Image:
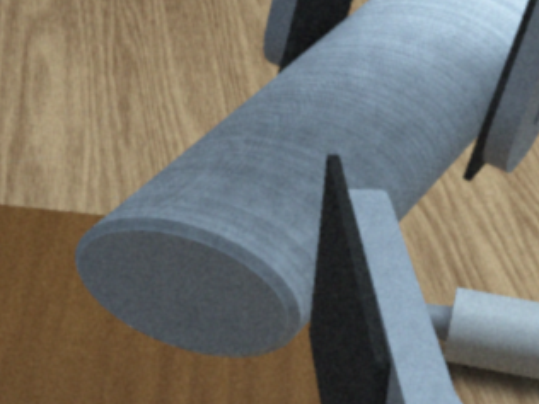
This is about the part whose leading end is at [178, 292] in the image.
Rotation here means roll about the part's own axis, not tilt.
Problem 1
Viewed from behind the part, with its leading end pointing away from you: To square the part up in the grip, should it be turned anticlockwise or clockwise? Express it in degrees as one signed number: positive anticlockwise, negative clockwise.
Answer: +16
